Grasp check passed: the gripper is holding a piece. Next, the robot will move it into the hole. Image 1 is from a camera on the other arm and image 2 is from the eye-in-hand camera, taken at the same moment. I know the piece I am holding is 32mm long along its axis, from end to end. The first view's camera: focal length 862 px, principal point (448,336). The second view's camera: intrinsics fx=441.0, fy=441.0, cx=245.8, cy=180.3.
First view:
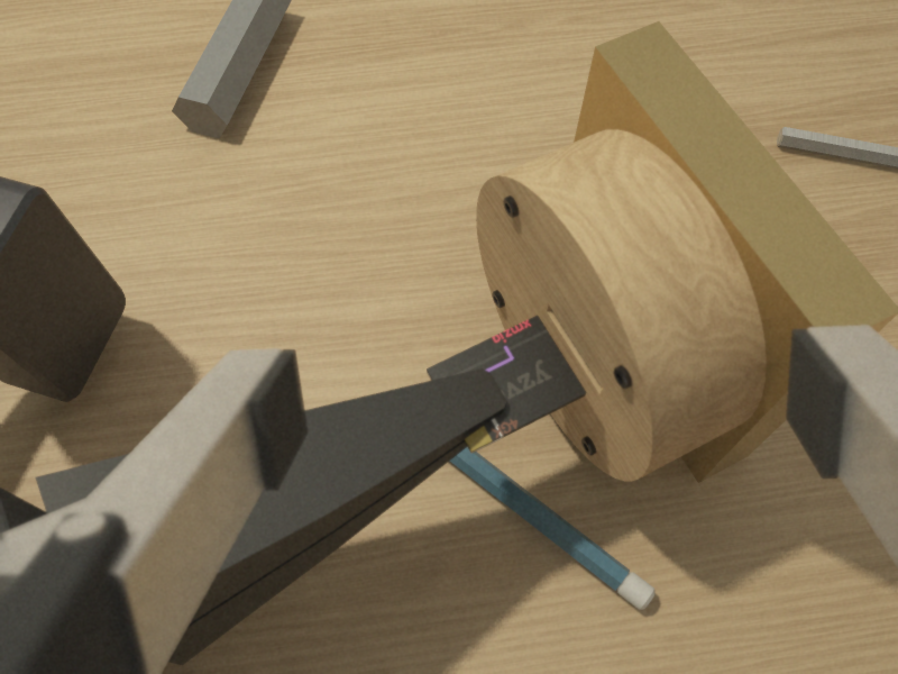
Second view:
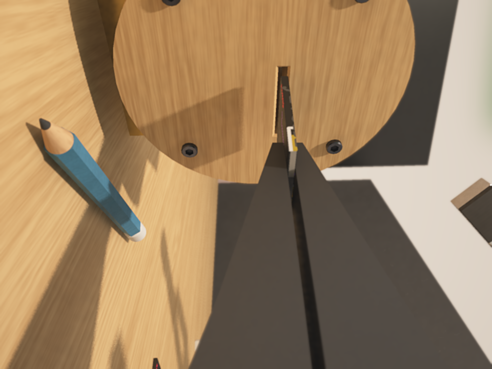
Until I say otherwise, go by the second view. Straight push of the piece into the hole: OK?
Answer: Yes. It's lined up and straight, so slide it straight in.
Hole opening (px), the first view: (573,348)
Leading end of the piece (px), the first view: (561,354)
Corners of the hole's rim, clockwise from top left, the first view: (549,307), (600,387), (598,391), (548,312)
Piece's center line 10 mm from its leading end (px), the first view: (526,371)
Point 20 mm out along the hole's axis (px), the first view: (504,382)
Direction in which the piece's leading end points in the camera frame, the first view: [0.89, -0.43, 0.18]
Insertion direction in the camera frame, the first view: [0.89, -0.41, 0.21]
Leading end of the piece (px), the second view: (282,110)
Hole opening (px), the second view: (280,103)
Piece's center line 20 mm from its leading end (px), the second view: (286,154)
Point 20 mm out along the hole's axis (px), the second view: (287,146)
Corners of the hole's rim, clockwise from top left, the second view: (278,68), (288,67), (283,135), (274,135)
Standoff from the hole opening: 3.6 mm
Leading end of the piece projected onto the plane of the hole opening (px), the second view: (280,103)
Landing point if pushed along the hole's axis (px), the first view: (573,348)
